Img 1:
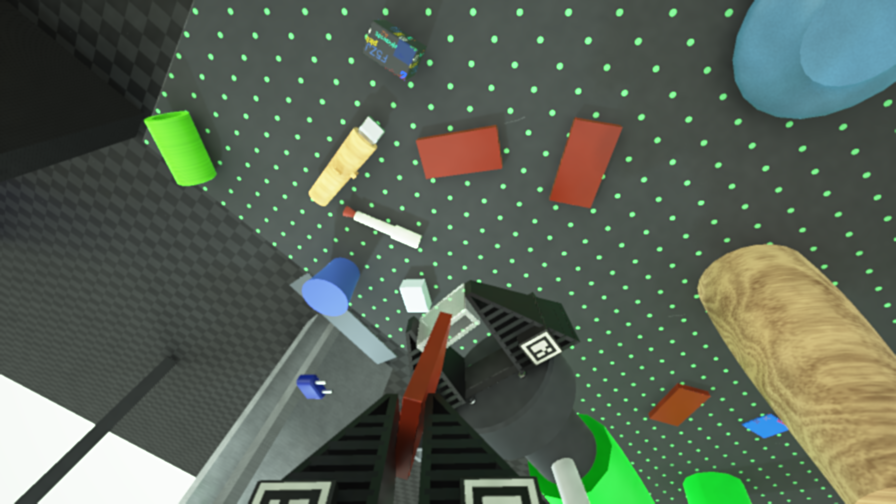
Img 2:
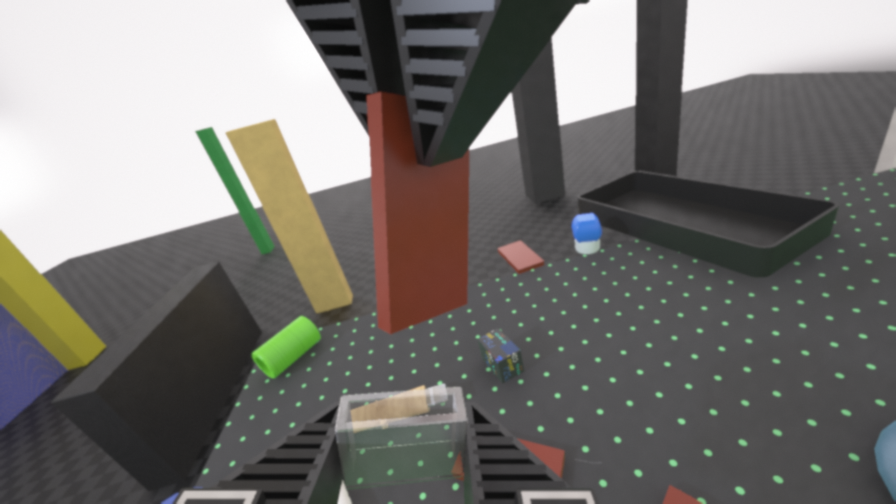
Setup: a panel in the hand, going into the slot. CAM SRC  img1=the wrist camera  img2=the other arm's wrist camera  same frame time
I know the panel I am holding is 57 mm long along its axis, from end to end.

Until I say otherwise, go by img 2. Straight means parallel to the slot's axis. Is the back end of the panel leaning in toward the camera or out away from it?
away
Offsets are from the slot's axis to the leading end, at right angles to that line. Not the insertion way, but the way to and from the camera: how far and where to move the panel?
12.5 mm closer to the camera
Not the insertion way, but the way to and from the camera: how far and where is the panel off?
12.5 mm too far from the camera
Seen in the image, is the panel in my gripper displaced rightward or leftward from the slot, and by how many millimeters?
Rightward, 7.1 mm
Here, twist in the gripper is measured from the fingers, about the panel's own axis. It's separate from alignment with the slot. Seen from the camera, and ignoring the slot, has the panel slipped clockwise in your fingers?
Yes
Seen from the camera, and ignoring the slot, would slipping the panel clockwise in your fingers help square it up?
No
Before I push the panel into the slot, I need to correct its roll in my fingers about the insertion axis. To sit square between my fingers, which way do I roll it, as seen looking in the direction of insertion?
Counterclockwise
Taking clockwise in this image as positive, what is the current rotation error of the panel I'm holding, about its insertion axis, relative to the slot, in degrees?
-38°
